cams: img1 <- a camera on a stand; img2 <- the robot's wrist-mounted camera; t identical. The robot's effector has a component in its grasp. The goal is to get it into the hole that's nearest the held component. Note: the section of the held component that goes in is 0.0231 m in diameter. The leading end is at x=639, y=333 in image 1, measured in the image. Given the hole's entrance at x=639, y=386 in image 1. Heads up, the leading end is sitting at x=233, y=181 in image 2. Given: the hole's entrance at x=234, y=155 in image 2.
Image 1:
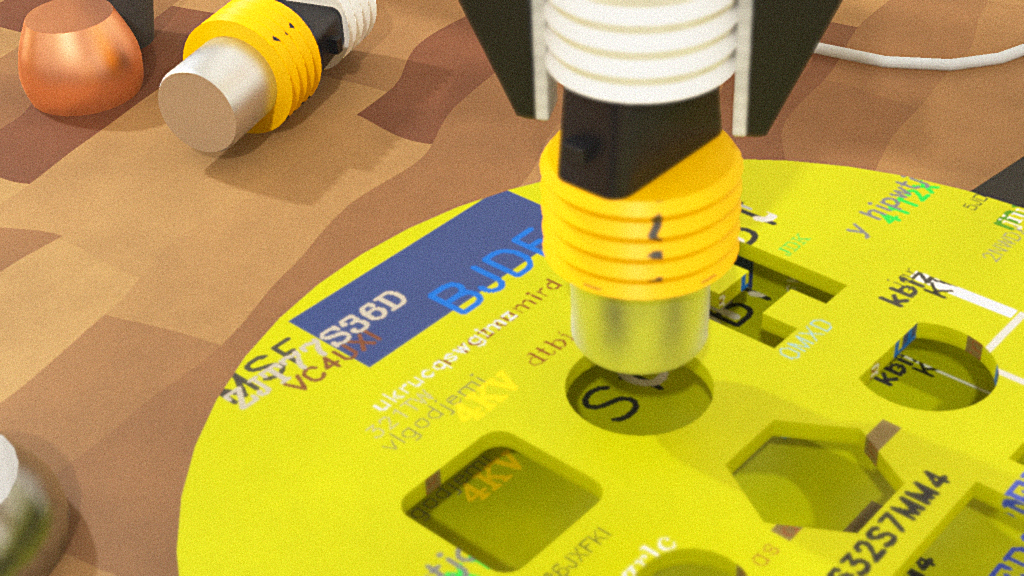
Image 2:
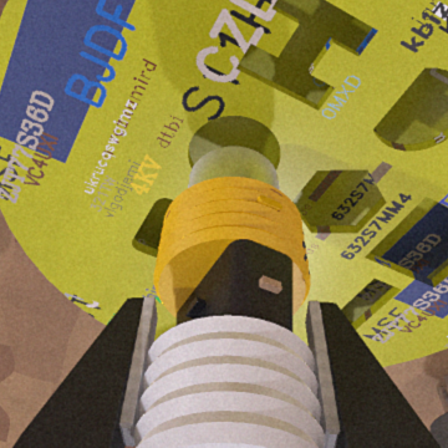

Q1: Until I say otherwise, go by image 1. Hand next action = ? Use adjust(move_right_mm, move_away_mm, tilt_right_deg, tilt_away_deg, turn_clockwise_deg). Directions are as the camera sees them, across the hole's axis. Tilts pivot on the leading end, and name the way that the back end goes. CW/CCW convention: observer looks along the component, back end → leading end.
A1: adjust(0.0, 0.0, 0, 0, 0)

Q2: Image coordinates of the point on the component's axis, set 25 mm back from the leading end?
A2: x=640, y=209

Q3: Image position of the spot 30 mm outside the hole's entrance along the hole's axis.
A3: x=640, y=243

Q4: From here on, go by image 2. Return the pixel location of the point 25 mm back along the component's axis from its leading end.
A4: x=232, y=251

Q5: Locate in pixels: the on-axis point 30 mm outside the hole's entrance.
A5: x=232, y=230

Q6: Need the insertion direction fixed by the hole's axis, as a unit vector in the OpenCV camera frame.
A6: [0.03, -0.56, 0.83]

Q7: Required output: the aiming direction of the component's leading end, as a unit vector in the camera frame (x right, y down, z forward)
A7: [0.03, -0.56, 0.83]

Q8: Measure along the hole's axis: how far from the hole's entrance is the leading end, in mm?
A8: 11.5 mm

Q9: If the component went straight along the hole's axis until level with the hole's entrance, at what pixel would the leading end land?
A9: x=234, y=155

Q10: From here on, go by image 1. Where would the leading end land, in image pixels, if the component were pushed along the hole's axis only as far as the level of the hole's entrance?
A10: x=639, y=386
